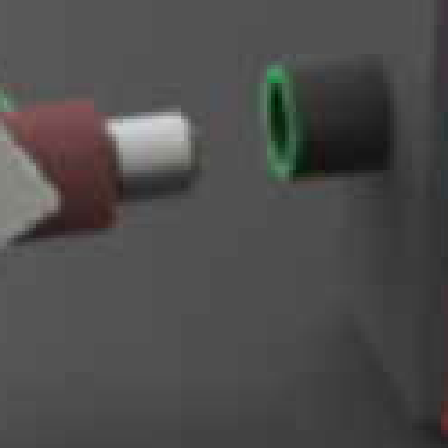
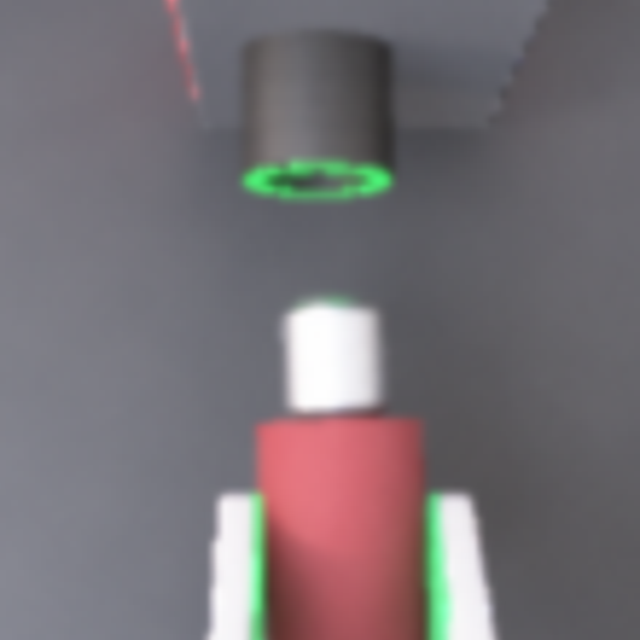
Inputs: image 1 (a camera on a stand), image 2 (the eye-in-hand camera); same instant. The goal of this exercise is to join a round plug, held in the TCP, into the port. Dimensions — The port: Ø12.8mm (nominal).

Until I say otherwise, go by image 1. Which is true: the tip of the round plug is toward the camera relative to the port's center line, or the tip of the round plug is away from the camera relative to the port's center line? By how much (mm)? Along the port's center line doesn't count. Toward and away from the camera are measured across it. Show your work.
Image 1: tip at [193, 152], port at [278, 122]
Image 2: tip at [334, 300], port at [317, 181]
Let g be the gap along the axis, d the offset away from image 1's camera, and s the offset downward in image 1
s ≈ 3.3 mm
In image 1 it looks 12.8 mm out along the axis: 0.97 g + 0.25 d = 12.8
In image 2 it looks 1.9 mm across the axis (right is positive): -0.91 d + 0.41 s = 1.9
Solving: g = 13.4 mm, d = -0.6 mm
Final answer: Toward, 0.6 mm
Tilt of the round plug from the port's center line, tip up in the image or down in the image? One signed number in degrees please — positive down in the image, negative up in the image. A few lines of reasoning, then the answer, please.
Tip at [193, 152]
20 mm back along its center line: [59, 171]
If it were straight, that would be at [57, 164]
The difference has a component of 6.5 px down in the image
At about 6.97 px/mm, that's 6.5 / 6.97 = 0.9 mm
Its rear end leans asin(0.9 / 20) = 3° that way, so its tip points up in the image
Final answer: -3
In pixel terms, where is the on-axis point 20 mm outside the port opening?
[145, 133]
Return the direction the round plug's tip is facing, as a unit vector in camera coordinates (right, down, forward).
[0.96, -0.14, 0.23]
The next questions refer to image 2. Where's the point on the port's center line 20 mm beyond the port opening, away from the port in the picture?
[317, 355]
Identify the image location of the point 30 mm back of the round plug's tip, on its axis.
[345, 561]
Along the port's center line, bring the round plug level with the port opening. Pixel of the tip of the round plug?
[333, 185]
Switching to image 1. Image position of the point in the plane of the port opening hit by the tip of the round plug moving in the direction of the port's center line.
[281, 144]
